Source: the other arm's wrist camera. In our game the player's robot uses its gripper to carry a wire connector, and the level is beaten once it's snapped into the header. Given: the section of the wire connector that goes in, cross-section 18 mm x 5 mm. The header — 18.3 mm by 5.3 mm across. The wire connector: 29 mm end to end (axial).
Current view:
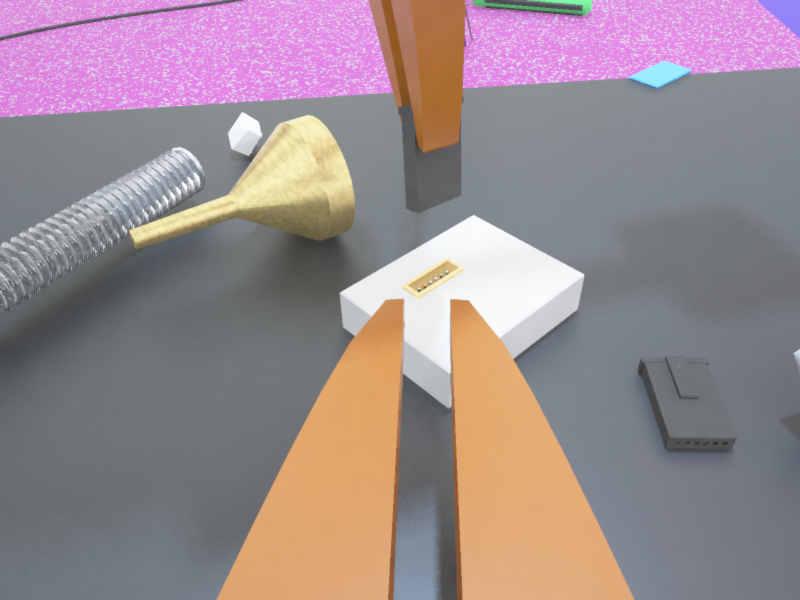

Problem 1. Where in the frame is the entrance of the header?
[433, 276]

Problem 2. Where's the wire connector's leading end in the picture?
[434, 202]

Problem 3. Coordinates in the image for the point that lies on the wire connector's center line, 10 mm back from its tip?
[433, 169]

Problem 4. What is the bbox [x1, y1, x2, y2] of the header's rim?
[407, 260, 459, 292]

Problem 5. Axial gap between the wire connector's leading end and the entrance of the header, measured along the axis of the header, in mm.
27.8 mm

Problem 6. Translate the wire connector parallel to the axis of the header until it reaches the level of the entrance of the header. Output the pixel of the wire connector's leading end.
[433, 276]

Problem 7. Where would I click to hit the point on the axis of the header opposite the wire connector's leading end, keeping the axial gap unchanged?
[434, 202]

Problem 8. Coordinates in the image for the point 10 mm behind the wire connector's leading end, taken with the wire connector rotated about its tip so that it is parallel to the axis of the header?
[434, 172]

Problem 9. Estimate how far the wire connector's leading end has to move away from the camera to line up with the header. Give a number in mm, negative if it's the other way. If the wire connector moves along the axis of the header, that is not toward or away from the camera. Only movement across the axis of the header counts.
0.1

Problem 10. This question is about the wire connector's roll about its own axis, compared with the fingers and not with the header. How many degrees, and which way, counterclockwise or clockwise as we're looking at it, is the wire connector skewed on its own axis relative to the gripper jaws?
26 degrees counterclockwise

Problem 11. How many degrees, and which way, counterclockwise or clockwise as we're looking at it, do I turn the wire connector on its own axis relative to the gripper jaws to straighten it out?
26 degrees clockwise

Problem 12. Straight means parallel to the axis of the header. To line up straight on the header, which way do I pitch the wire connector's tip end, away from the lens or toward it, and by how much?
Away from the lens, 10°
